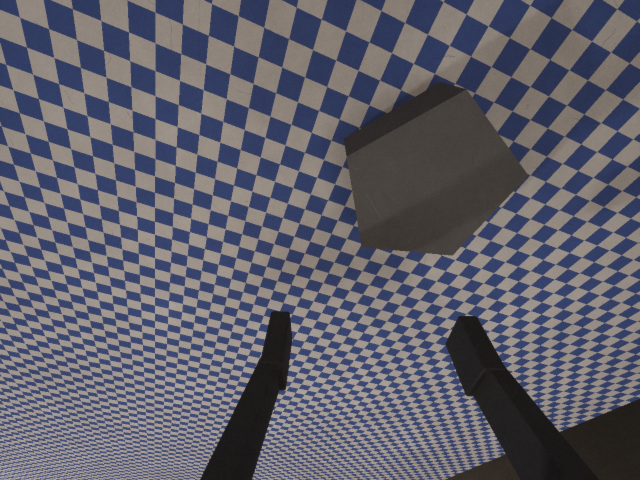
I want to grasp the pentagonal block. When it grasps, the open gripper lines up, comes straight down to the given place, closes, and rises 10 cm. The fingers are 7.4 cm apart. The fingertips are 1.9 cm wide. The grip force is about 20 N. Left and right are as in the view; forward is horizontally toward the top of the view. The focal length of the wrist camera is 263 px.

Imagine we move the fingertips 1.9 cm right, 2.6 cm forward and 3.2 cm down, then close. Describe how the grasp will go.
It's held firmly, and lifts cleanly.

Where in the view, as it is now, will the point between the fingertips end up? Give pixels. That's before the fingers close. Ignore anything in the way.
(406, 243)

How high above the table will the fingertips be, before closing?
1.8 cm
